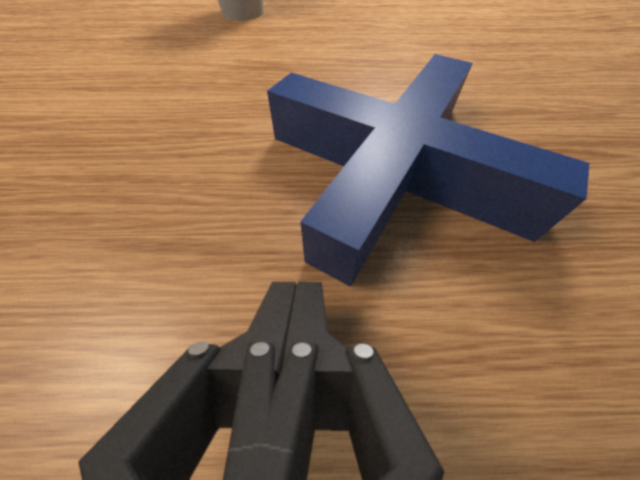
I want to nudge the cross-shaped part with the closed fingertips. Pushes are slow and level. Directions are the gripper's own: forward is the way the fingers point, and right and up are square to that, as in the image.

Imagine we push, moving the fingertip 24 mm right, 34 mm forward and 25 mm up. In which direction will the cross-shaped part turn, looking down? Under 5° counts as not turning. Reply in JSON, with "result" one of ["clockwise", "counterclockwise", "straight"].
{"result": "straight"}
